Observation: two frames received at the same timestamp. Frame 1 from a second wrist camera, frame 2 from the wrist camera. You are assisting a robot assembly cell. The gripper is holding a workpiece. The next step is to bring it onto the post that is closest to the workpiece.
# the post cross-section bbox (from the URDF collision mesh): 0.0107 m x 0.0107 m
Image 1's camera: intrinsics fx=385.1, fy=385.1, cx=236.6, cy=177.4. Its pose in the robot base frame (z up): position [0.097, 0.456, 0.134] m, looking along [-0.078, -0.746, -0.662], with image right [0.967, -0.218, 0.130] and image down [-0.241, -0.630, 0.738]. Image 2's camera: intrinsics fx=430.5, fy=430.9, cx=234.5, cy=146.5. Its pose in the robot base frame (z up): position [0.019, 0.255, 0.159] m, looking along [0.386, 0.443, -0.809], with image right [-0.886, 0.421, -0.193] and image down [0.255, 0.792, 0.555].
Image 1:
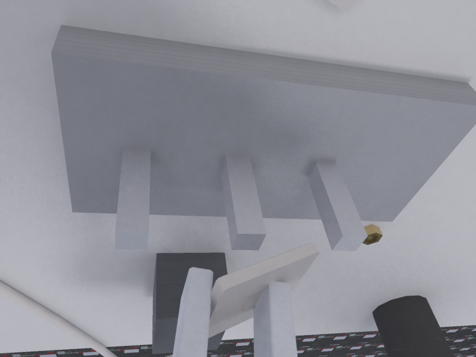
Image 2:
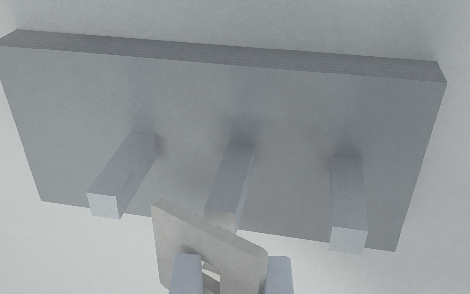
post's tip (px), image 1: [248, 242]
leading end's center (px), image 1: [252, 287]
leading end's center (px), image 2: [211, 264]
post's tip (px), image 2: [219, 222]
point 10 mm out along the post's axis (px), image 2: [212, 245]
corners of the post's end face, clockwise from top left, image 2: [203, 208], [235, 213], [235, 236], [204, 231]
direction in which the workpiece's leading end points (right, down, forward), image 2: [0.54, -0.48, 0.69]
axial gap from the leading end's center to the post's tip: 18 mm
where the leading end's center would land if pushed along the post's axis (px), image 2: [224, 223]
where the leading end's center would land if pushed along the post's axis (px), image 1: [244, 242]
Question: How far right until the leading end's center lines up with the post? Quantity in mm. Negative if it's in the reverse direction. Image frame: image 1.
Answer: 1
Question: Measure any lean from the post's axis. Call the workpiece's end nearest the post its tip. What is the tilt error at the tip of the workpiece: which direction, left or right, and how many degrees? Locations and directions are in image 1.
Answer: Left, 21°
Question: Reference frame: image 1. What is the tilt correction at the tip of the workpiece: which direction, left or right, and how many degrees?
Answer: Right, 21°
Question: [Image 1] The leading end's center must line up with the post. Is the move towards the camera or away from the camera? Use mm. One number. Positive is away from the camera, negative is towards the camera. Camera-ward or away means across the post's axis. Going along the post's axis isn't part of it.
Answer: 0
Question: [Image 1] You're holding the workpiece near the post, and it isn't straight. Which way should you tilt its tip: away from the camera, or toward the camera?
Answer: away
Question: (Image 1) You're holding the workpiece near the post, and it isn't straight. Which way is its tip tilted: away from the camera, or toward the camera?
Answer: toward
